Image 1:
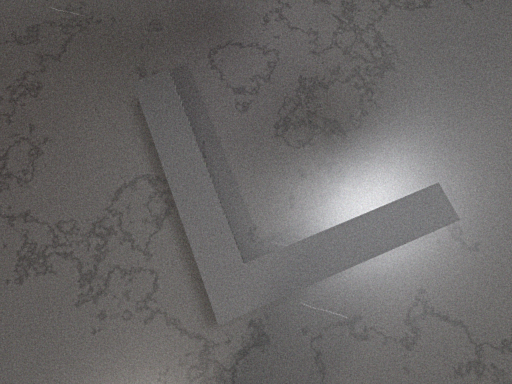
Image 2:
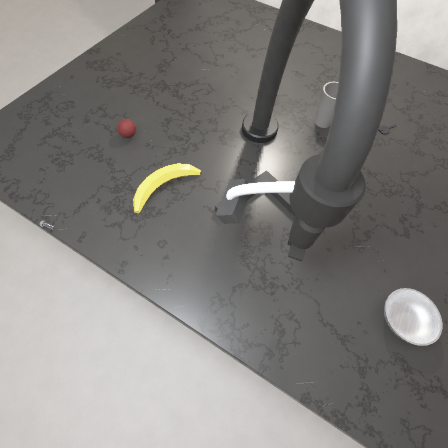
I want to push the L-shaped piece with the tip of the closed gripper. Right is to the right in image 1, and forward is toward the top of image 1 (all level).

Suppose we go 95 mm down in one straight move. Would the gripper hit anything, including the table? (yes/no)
no
